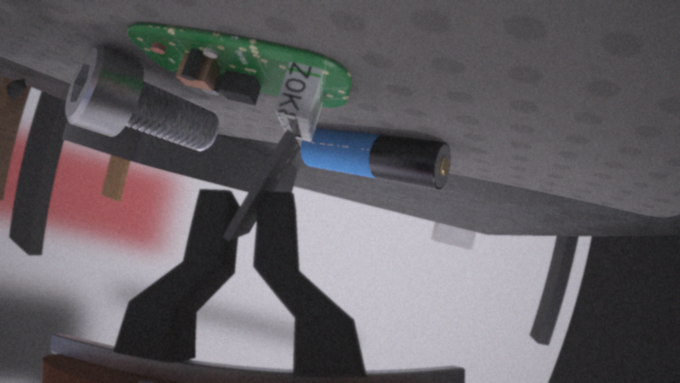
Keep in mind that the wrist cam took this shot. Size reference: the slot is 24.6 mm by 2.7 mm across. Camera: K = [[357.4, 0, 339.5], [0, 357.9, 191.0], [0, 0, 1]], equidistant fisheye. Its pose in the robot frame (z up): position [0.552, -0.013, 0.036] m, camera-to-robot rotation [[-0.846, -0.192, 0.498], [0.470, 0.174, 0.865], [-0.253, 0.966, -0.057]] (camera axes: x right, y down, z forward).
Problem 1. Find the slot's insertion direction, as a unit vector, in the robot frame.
[0.00, 0.00, -1.00]
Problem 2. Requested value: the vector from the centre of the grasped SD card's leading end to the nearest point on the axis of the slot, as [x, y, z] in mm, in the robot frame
[1.0, 0.1, 0.0]
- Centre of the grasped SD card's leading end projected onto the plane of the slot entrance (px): x=297, y=129
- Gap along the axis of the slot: 3.0 mm
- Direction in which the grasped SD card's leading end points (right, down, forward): [0.52, -0.85, 0.04]
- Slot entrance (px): x=295, y=128
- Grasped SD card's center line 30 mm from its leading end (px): x=240, y=229
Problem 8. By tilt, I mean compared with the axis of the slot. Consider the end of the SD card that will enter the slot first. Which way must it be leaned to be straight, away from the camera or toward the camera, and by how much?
Away from the camera, 3°
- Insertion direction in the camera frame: [0.25, -0.97, 0.06]
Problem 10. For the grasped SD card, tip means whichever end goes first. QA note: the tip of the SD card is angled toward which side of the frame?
Right
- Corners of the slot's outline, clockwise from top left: x=286, y=117, x=296, y=119, x=302, y=138, x=294, y=136
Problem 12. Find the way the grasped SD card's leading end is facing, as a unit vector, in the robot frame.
[-0.25, 0.13, -0.96]
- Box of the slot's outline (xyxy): [286, 117, 302, 138]
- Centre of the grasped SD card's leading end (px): x=295, y=139
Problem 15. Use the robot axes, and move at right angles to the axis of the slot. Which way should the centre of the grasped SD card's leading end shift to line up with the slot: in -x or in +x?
+x
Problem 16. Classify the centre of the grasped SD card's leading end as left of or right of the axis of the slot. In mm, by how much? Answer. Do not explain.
Right, 0.7 mm
